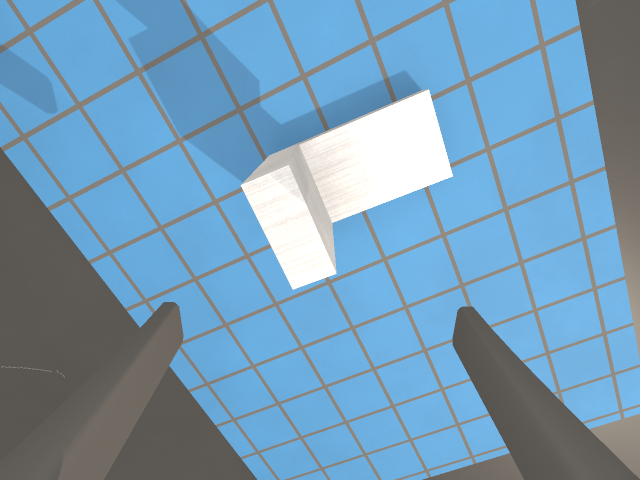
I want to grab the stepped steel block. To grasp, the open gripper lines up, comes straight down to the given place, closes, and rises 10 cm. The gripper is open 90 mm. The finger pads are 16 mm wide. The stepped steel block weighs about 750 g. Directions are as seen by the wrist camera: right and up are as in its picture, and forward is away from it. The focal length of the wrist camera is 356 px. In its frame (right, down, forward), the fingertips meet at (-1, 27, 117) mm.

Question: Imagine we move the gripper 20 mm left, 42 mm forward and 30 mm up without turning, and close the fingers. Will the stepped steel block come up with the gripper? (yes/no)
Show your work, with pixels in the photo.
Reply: Open fingertips: (172, 232) and (373, 235)
Their height above the table: 46 mm
Way in: clear.
The fingers overlap it by 28 mm from their tips.
Width at the pads: 20 mm
Once gripped, the pads press on it about 5° from head-on.
Weight: about 750 g
Center of mass: (329, 185), 21 mm horizontally from the middle of where it's gripped
The pads can hold that.
Answer: yes
